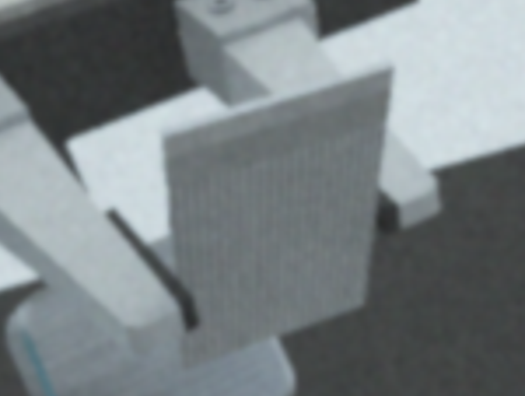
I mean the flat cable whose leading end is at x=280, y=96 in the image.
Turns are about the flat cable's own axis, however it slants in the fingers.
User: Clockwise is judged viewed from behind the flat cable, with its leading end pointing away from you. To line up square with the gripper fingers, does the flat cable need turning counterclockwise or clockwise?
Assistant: Clockwise

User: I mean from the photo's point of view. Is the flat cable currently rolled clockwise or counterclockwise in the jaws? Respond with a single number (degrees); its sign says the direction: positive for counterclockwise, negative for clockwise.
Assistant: -8

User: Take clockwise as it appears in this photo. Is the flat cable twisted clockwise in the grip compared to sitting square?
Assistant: Yes
